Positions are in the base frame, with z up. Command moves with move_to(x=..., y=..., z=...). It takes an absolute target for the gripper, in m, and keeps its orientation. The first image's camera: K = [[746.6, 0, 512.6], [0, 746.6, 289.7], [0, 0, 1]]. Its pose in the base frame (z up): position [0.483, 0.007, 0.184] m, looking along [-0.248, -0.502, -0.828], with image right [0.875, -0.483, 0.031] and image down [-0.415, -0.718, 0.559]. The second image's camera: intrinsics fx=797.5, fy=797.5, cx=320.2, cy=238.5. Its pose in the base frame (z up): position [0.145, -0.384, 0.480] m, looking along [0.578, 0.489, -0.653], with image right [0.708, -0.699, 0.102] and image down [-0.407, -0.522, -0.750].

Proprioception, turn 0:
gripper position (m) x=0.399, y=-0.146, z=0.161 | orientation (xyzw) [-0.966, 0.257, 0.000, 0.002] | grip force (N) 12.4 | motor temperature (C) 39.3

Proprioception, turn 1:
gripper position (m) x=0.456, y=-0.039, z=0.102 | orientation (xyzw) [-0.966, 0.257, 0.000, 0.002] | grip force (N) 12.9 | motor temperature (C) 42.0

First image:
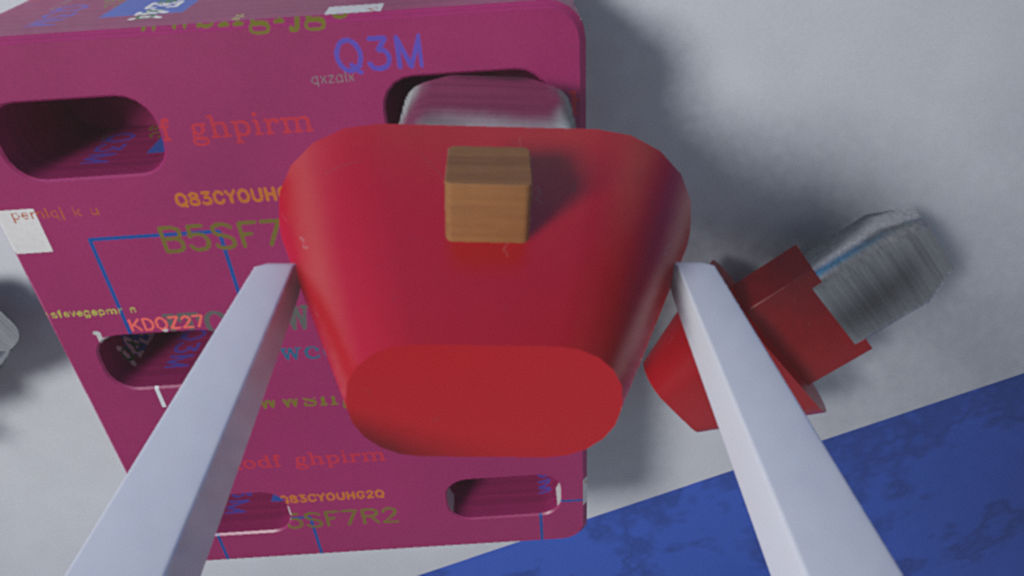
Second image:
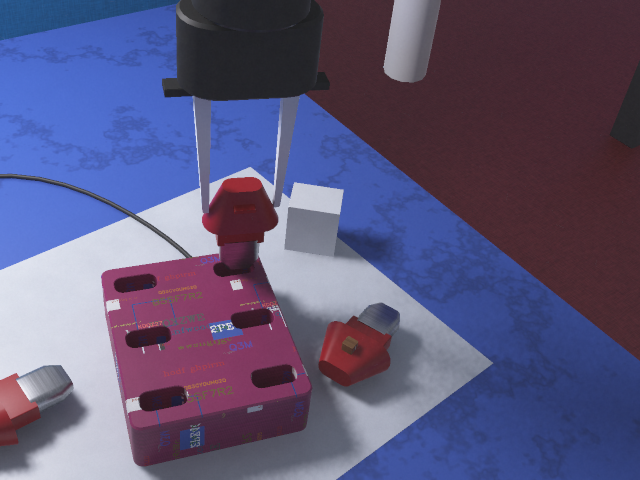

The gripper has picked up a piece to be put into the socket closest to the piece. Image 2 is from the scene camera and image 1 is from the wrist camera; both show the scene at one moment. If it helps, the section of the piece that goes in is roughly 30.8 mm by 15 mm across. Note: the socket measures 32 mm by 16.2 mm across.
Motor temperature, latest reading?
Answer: 42.0 C
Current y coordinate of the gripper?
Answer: -0.039
